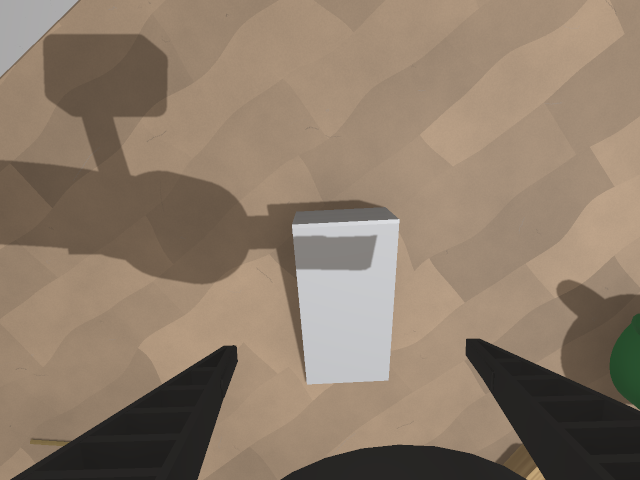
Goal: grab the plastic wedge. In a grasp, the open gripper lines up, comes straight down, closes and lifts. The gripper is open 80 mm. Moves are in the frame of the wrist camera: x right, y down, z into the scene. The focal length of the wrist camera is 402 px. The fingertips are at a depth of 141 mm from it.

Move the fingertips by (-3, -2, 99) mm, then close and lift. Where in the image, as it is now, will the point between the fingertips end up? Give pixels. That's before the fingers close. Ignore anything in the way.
(333, 301)

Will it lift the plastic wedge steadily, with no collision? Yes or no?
Yes
